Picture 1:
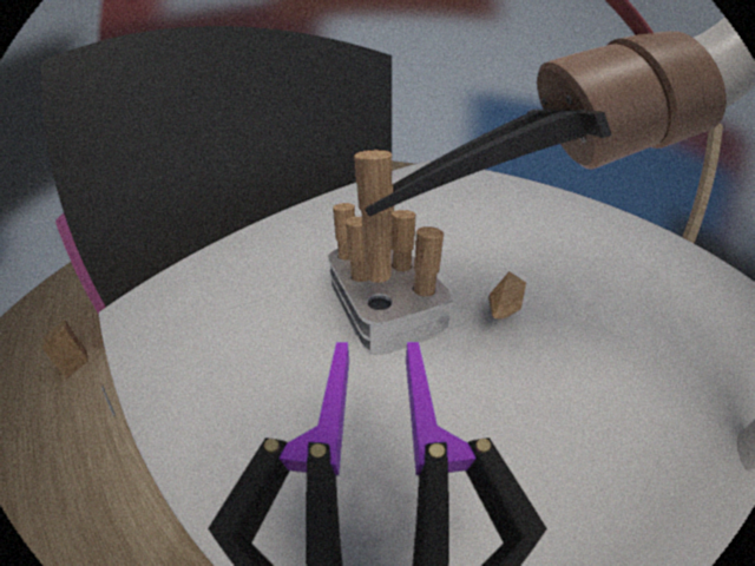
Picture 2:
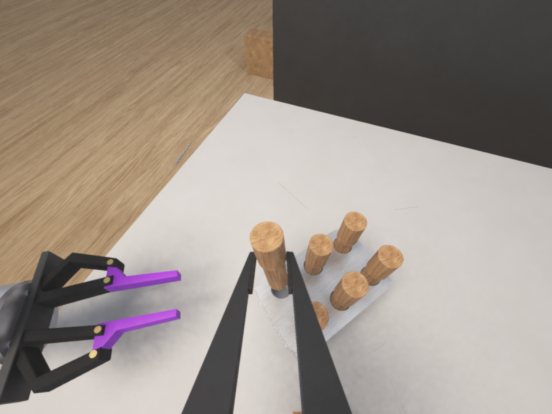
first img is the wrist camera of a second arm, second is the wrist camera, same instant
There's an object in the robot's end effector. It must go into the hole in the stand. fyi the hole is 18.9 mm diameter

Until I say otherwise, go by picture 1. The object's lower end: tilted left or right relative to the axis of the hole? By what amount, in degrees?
2 degrees right
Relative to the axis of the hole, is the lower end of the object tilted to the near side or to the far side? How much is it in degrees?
5 degrees to the far side
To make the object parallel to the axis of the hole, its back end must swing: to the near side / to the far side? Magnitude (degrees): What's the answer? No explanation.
5 degrees to the far side
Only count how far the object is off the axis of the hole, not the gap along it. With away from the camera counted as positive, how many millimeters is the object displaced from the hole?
-3.4 mm
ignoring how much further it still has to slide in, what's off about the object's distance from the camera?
it's too close
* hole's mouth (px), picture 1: [379, 301]
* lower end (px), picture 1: [378, 274]
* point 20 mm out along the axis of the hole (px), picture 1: [379, 280]
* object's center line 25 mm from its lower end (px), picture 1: [377, 244]
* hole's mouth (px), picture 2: [281, 288]
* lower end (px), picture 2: [277, 279]
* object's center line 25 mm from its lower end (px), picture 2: [275, 270]
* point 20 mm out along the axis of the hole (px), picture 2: [281, 282]
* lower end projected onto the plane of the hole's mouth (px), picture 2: [277, 288]
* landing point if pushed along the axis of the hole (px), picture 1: [378, 304]
